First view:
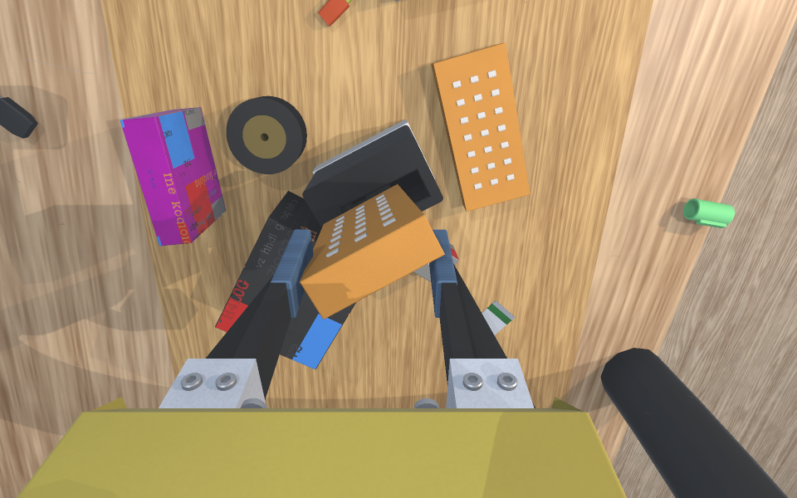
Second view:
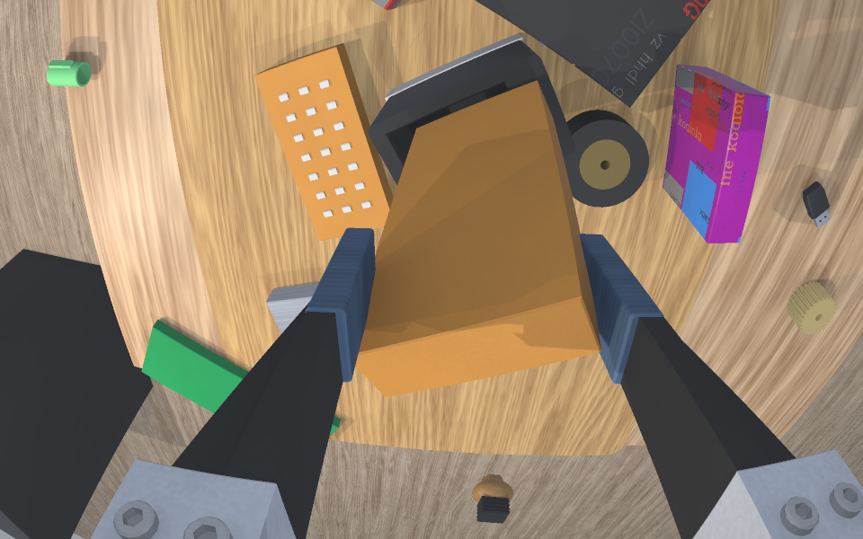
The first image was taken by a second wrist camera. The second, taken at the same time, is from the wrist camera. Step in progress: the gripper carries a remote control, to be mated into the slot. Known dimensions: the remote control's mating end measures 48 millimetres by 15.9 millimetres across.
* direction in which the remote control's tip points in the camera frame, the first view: [-0.09, -0.23, 0.97]
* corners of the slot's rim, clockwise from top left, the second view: [388, 134], [505, 83], [522, 123], [408, 171]
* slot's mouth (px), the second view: [455, 128]
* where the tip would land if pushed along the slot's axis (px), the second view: [483, 116]
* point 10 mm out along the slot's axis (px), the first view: [385, 207]
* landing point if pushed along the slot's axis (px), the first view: [367, 211]

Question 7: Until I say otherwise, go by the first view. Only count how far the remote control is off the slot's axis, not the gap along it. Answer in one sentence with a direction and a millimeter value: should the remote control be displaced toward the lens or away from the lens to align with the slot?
It should be displaced 6 mm toward the lens.

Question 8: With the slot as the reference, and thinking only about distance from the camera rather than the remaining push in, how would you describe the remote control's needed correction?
Closer to the camera

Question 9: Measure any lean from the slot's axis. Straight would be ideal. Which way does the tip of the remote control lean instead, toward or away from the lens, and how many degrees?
Away from the lens, 9°

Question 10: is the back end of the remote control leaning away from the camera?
no
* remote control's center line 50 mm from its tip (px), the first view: [369, 234]
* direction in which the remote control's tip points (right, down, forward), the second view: [0.11, -0.67, 0.73]

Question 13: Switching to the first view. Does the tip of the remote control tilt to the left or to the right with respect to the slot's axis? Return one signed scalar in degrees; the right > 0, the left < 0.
-2

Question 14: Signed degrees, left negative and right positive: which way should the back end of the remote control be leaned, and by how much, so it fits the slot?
-2°
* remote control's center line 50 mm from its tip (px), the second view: [480, 195]
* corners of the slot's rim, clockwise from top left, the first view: [341, 208], [416, 170], [429, 196], [355, 233]

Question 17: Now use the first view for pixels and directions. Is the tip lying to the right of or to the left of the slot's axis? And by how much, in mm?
left, 10 mm

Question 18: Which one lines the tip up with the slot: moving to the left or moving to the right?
right

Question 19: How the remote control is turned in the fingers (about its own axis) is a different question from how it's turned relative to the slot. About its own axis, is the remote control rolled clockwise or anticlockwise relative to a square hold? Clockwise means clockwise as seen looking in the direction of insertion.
anticlockwise
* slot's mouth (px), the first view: [385, 202]
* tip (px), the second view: [484, 121]
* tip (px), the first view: [367, 216]

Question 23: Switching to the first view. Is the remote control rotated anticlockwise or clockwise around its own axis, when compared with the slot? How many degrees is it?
anticlockwise, 1 degree
